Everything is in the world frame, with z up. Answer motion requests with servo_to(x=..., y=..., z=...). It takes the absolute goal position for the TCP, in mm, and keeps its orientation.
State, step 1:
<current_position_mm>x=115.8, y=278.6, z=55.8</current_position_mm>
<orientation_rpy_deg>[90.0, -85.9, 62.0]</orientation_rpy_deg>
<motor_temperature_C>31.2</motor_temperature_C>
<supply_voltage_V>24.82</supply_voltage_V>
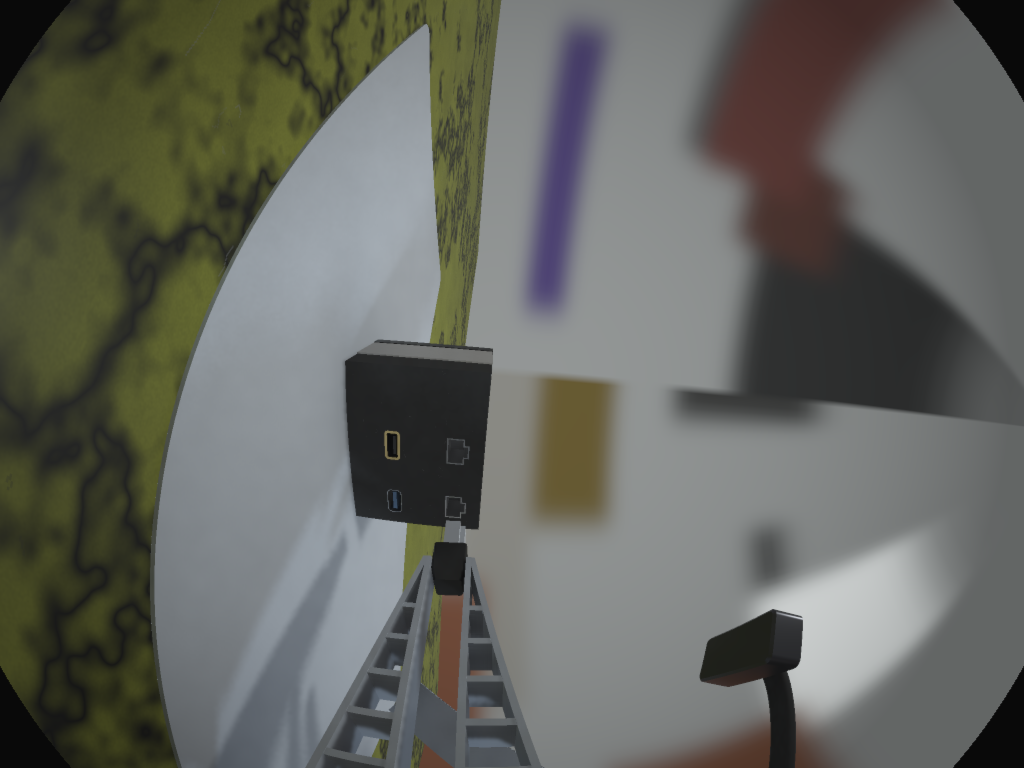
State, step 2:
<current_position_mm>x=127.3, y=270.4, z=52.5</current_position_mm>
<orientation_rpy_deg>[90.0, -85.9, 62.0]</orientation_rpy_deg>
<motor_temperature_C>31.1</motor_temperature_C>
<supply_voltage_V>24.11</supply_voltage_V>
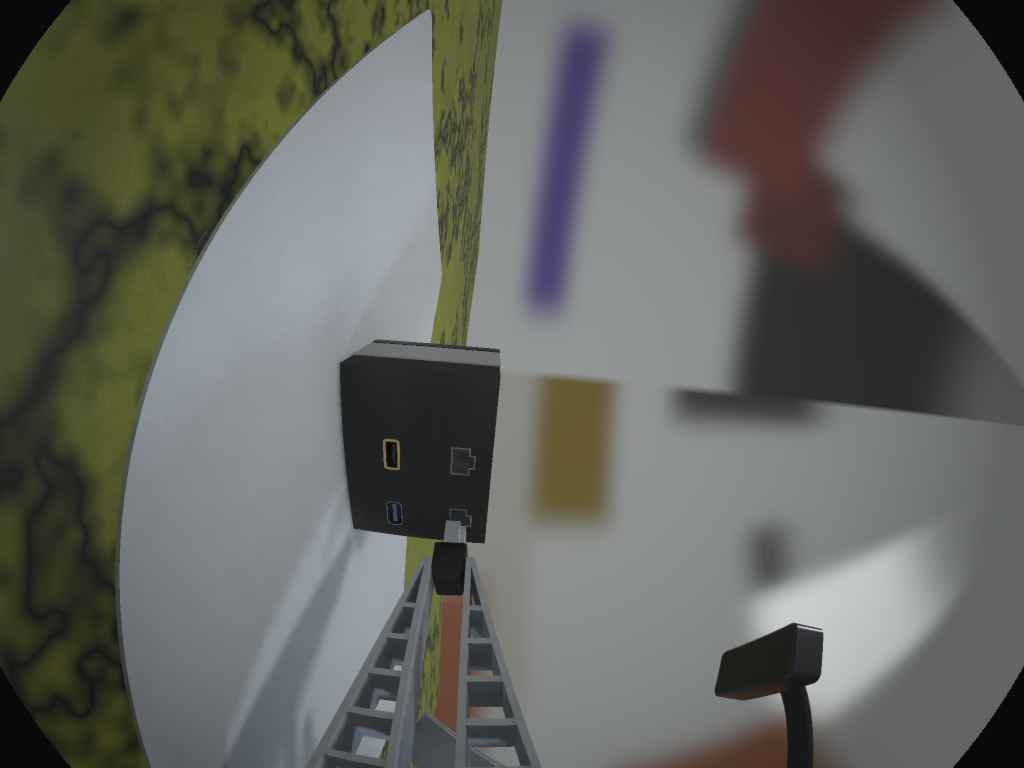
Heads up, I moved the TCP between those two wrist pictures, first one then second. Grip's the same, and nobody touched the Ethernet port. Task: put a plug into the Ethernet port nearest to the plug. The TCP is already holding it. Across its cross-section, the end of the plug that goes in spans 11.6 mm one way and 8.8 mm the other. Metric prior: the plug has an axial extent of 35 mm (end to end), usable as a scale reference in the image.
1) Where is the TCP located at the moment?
x=127.3, y=270.4, z=52.5
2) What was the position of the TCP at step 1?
x=115.8, y=278.6, z=55.8
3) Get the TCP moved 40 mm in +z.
servo_to(x=127.3, y=270.4, z=92.5)
